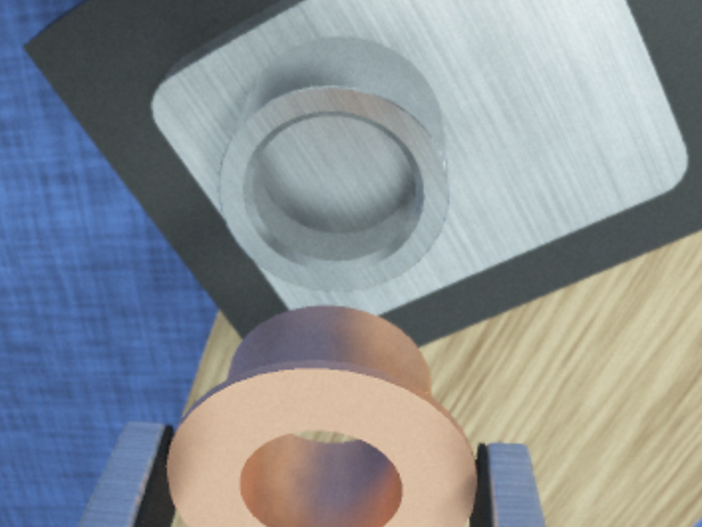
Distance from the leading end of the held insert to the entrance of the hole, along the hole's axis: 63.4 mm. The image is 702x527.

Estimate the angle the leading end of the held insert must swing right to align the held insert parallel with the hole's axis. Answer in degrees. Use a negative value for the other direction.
1
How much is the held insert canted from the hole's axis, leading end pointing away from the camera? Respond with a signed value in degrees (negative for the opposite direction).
0
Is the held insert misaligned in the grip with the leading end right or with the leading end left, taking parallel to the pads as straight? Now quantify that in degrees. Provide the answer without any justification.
Left, 1 degree
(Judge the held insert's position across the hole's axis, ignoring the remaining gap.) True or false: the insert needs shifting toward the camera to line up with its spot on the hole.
True
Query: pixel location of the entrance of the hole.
(333, 195)
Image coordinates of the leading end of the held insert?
(329, 389)
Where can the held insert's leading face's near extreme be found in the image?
(340, 306)
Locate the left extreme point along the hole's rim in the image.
(251, 185)
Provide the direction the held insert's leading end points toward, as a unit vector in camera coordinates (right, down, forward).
[0.05, -0.62, 0.78]
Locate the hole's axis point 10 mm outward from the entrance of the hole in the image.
(330, 215)
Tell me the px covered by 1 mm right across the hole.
4.2
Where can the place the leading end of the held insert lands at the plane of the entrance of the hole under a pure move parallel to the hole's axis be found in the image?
(347, 222)
